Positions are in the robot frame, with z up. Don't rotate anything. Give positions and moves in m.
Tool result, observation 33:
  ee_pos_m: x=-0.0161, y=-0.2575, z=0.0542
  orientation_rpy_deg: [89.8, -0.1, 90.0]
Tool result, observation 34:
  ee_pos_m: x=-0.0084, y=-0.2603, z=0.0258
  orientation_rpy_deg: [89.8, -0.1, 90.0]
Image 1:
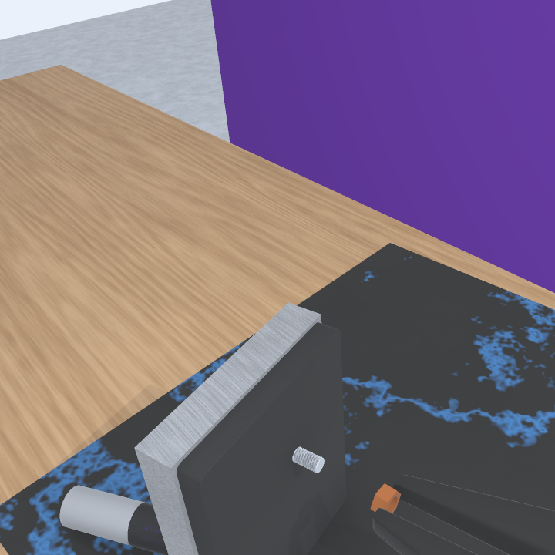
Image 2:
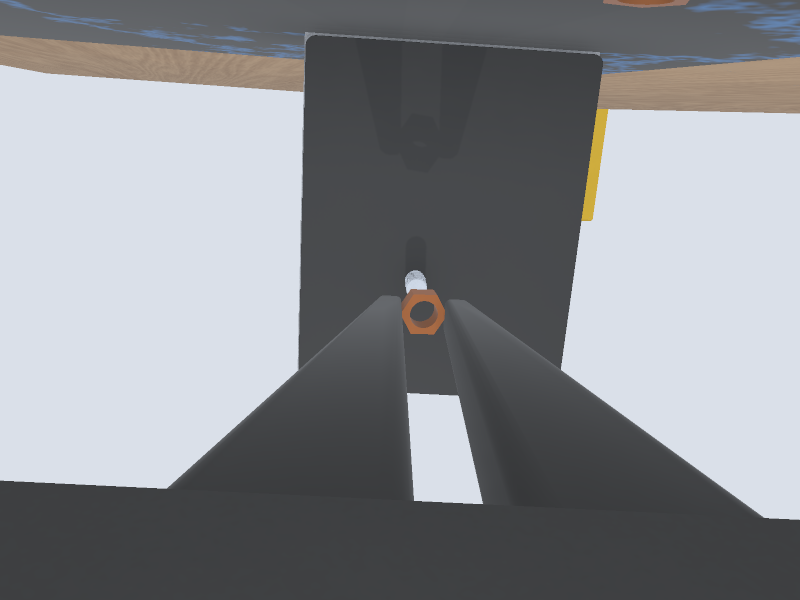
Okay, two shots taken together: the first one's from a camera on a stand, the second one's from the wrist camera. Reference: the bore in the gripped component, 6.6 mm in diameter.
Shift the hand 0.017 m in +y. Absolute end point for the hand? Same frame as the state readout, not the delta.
x=-0.0084, y=-0.2433, z=0.0258
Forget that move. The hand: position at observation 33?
x=-0.0161, y=-0.2575, z=0.0542
